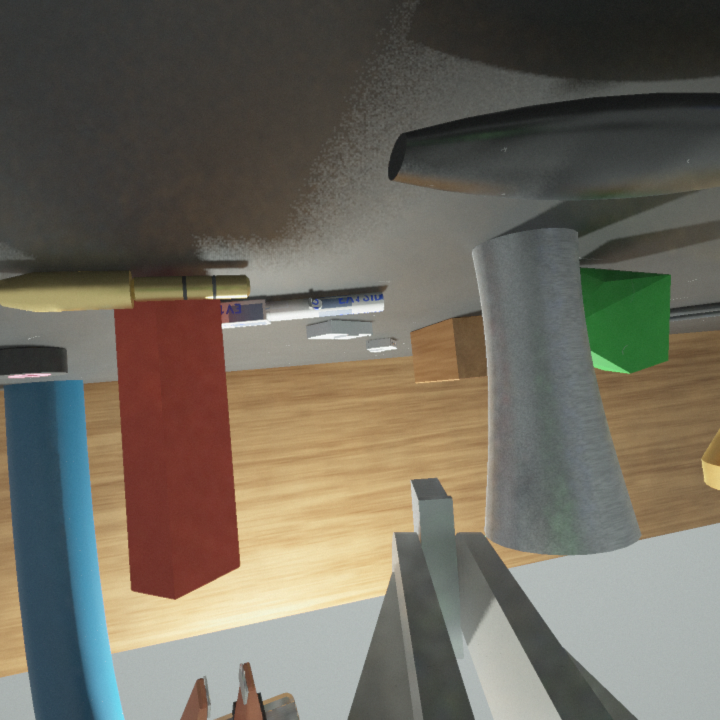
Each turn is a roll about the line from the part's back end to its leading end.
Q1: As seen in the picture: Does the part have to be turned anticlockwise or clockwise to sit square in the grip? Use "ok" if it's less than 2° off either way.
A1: clockwise
